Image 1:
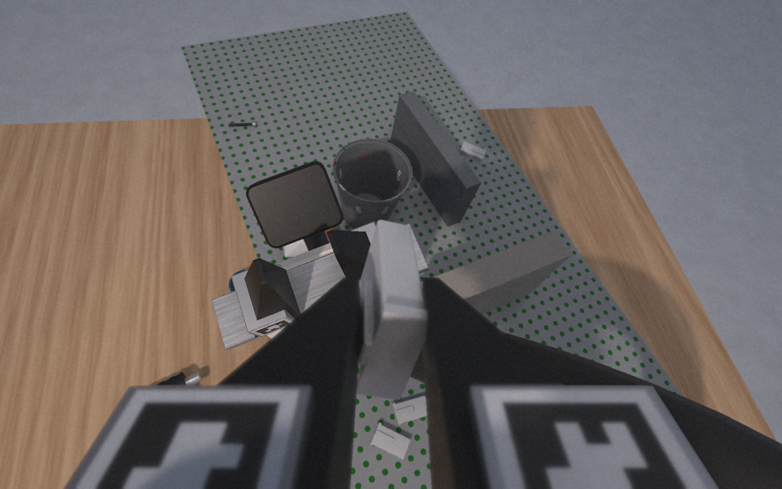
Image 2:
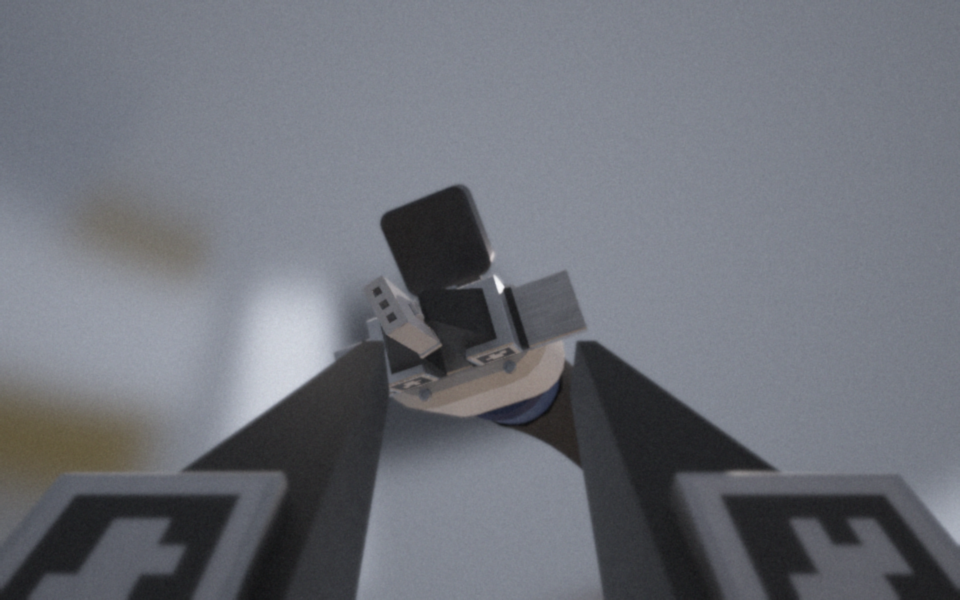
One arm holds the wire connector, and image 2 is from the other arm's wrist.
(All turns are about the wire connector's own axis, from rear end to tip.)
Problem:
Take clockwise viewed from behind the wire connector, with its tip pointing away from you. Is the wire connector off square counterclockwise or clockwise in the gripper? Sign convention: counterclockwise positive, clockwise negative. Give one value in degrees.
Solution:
-15
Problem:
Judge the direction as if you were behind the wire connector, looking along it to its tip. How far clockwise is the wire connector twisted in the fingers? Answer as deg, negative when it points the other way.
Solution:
15
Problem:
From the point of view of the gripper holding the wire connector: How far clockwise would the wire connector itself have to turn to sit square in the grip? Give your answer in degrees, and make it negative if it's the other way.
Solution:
-15
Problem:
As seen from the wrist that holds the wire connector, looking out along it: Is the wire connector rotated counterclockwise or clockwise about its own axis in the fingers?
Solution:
Clockwise
